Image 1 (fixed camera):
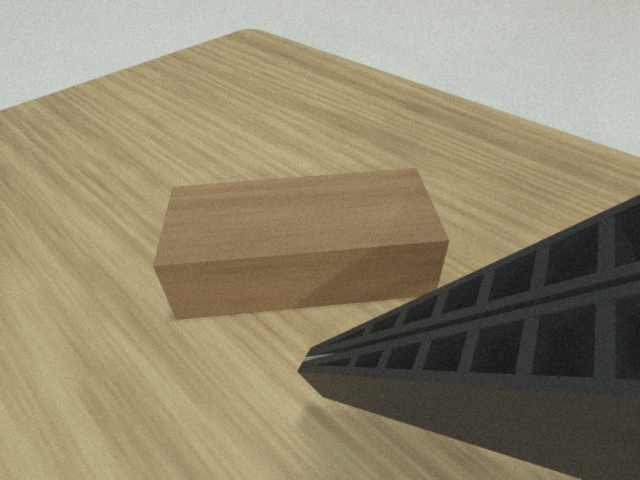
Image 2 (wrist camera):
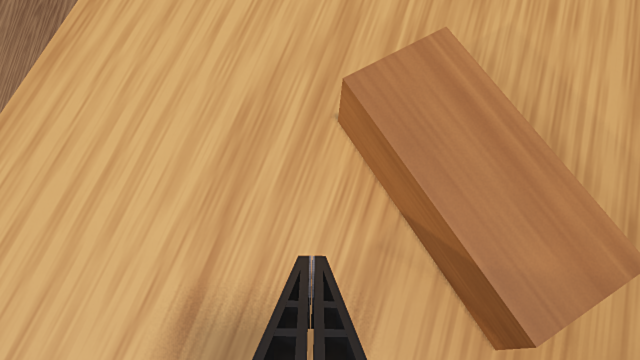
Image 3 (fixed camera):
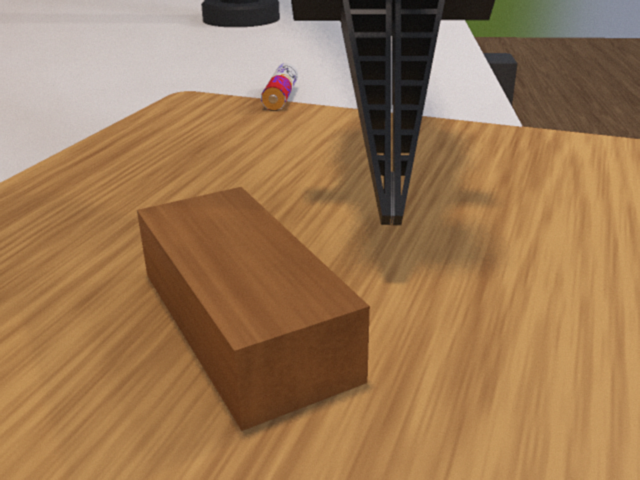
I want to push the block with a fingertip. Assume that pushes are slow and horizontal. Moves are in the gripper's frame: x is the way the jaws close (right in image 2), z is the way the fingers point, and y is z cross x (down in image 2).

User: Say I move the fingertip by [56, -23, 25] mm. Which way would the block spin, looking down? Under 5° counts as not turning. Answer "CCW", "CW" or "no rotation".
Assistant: no rotation

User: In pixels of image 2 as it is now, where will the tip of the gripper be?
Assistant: [475, 174]

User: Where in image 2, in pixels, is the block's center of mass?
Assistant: [469, 182]

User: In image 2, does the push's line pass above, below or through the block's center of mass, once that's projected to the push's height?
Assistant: Through it

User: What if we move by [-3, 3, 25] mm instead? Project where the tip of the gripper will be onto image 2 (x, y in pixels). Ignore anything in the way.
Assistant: [303, 234]

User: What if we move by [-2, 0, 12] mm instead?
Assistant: [306, 248]

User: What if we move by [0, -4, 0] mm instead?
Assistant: [311, 260]

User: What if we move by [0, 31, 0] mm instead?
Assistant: [310, 344]
